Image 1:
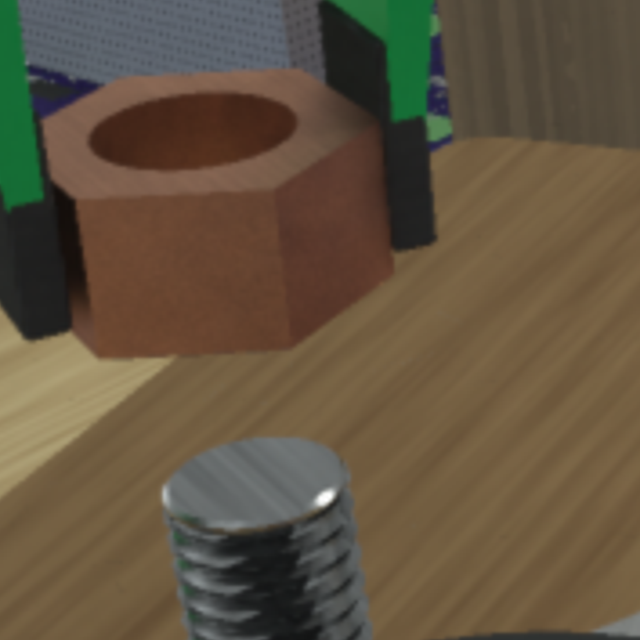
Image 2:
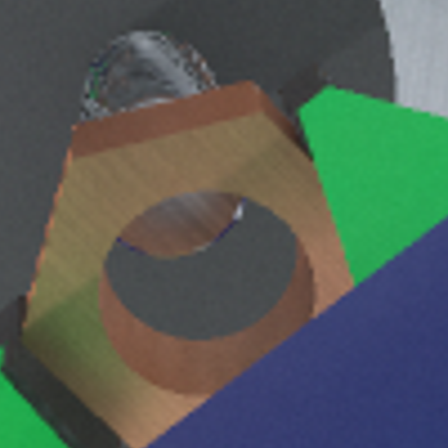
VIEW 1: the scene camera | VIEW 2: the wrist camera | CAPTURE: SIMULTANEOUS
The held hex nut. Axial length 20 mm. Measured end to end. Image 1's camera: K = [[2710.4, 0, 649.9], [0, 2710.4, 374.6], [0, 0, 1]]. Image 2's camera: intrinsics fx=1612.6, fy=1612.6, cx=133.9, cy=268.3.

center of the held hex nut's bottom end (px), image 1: (212, 285)
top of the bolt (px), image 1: (254, 478)
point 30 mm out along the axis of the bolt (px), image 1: (218, 259)
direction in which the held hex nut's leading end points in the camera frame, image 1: [0.04, 0.89, 0.46]
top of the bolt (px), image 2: (168, 180)
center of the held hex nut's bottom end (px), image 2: (199, 247)
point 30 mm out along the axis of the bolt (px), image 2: (182, 236)
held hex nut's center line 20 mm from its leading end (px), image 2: (206, 295)
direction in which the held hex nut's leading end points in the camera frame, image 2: [0.00, -0.29, 0.96]
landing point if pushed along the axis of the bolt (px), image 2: (186, 199)
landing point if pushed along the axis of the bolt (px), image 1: (242, 466)

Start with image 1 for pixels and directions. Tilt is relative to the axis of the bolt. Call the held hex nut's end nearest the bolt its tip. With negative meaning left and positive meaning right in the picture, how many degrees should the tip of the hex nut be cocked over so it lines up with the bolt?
2°

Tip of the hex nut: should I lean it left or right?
Right.

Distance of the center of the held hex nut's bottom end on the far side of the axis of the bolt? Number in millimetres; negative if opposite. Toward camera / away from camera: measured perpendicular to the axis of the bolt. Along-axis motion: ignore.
4

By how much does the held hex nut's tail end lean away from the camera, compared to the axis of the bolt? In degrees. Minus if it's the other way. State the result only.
-1
